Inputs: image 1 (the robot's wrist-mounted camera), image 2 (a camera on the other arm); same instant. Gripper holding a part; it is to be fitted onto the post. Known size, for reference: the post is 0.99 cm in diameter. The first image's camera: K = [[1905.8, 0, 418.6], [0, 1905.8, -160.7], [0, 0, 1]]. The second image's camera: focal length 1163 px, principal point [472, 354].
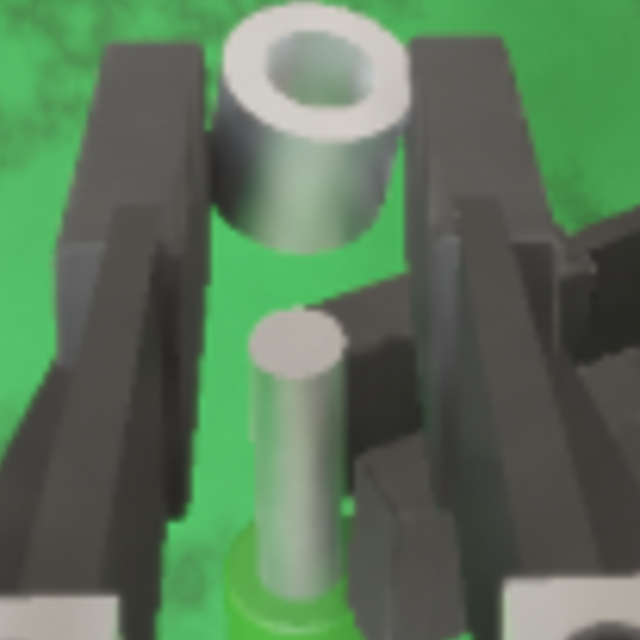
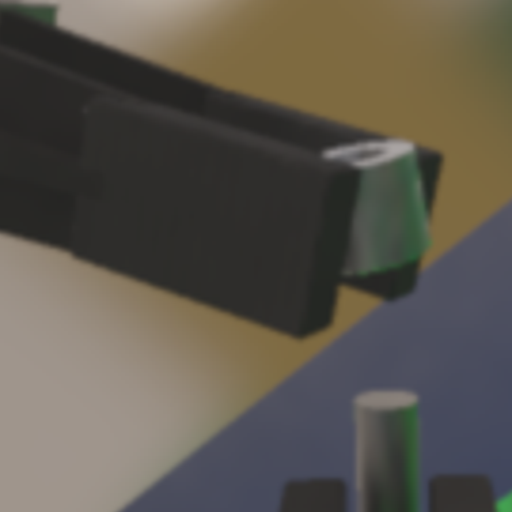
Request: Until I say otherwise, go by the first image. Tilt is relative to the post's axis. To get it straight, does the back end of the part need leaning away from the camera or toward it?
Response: Away from the camera
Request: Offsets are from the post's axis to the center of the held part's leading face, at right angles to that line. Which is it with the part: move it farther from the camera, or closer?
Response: Move it farther from the camera, 1.6 mm.
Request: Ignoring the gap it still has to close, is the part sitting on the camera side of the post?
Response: Yes
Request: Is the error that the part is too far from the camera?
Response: No
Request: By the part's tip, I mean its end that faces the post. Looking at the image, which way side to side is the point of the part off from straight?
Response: Left
